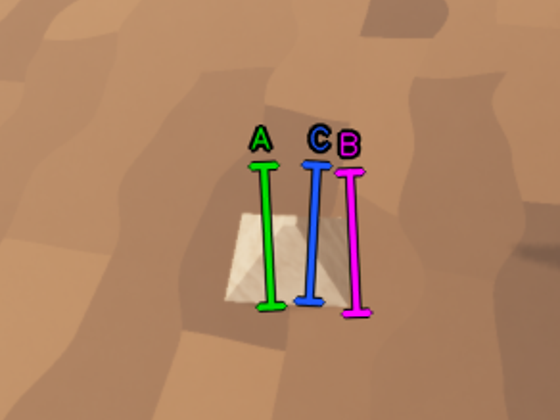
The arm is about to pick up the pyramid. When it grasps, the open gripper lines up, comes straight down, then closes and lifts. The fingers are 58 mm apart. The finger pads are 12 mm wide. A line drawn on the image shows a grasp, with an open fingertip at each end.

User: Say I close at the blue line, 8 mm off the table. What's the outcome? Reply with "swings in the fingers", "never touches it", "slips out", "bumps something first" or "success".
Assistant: slips out
